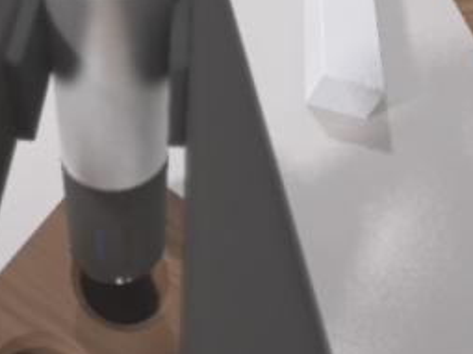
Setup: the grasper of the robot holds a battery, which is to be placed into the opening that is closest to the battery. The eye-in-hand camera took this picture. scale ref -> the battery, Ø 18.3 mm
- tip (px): (117, 239)
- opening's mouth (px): (127, 272)
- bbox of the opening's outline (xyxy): [80, 227, 171, 321]
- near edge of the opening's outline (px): (108, 316)
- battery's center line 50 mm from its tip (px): (111, 36)
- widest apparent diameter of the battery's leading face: 97 px
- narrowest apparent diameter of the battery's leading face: 85 px
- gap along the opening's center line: 0.0133 m
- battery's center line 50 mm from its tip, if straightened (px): (179, 82)

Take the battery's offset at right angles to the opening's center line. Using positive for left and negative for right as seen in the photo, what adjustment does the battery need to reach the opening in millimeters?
-4.1 mm

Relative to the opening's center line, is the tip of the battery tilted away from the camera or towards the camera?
towards
